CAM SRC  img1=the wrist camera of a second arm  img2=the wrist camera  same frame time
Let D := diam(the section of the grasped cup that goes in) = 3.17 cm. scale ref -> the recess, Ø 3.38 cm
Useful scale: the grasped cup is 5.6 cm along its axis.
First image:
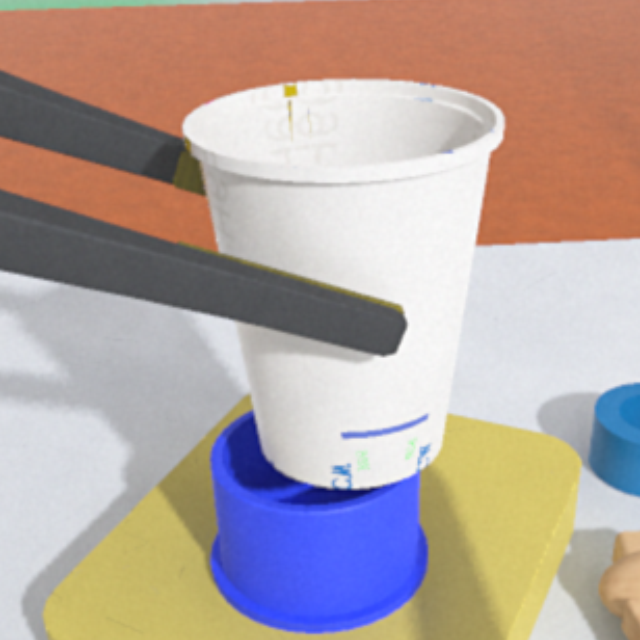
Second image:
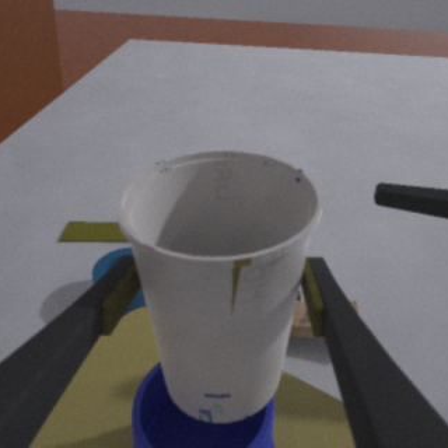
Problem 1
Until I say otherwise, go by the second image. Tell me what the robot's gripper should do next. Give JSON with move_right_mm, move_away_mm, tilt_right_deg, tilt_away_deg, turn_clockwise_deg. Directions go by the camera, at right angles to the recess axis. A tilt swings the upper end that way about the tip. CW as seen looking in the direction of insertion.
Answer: {"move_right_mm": -5.2, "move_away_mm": -5.9, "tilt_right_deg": 2, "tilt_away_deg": 0, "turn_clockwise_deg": 0}
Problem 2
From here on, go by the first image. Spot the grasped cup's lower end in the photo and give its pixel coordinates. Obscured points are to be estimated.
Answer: [351, 436]
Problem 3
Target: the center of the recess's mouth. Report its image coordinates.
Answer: [315, 449]
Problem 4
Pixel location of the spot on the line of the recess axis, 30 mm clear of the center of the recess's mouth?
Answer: [308, 299]
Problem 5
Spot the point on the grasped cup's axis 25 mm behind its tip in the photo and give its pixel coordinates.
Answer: [348, 306]
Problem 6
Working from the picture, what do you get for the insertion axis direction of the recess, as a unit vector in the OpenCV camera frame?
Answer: [0.02, 0.84, 0.55]
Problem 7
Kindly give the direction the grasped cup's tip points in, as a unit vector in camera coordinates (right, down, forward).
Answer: [0.02, 0.85, 0.52]
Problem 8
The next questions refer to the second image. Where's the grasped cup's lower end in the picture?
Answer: [223, 367]
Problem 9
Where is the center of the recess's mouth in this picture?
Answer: [204, 401]
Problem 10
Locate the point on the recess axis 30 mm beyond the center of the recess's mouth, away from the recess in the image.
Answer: [204, 315]
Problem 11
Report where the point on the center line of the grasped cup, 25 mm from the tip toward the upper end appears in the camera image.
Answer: [222, 297]
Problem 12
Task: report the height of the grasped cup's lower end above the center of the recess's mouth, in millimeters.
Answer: 5.2
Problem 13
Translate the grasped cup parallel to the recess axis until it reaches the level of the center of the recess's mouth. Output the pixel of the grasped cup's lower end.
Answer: [223, 381]
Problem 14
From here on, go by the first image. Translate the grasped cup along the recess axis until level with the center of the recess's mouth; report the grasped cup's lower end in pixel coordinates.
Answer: [352, 461]
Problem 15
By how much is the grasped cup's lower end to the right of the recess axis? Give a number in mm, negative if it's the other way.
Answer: 6.6
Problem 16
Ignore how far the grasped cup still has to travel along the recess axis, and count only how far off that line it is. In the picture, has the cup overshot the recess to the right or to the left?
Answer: It has overshot to the right.
